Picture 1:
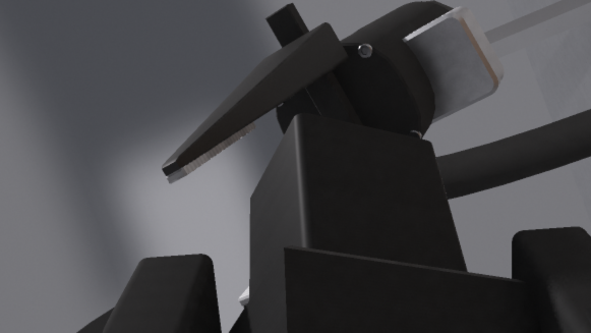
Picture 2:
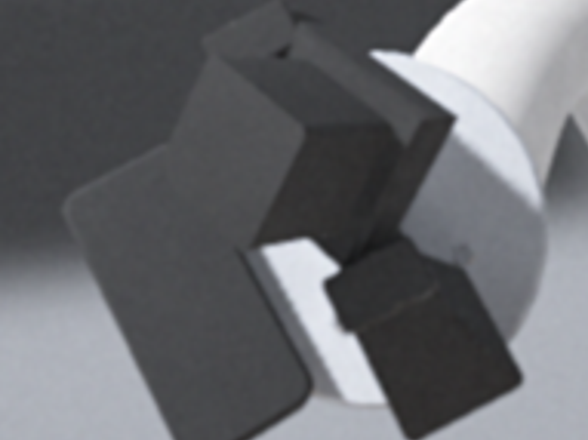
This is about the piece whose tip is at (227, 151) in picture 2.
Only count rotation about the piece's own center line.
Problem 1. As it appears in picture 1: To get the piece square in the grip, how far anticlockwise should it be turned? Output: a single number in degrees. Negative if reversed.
+26
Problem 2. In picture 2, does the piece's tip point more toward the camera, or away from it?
Toward
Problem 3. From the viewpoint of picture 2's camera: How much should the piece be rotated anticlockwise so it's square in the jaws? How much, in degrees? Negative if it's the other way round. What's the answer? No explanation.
-26
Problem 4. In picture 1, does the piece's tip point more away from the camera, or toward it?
Away
